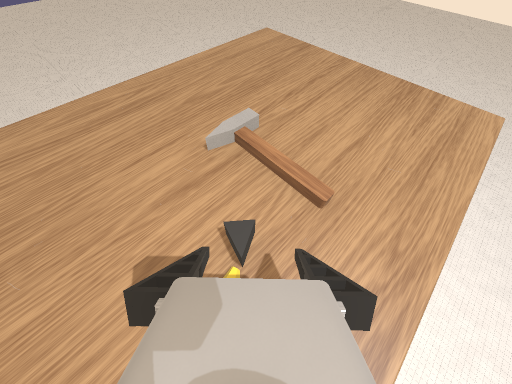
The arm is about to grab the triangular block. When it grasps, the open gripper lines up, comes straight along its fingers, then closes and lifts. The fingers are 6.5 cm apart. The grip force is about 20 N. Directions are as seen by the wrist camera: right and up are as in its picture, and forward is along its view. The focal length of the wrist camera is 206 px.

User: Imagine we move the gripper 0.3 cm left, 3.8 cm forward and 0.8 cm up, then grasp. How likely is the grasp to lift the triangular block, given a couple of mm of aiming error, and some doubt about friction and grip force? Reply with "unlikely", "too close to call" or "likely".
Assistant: too close to call

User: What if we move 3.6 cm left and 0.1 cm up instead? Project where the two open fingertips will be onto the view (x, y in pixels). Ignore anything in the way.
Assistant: [162, 249] and [247, 251]

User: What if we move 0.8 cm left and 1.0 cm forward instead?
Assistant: [202, 247] and [282, 249]
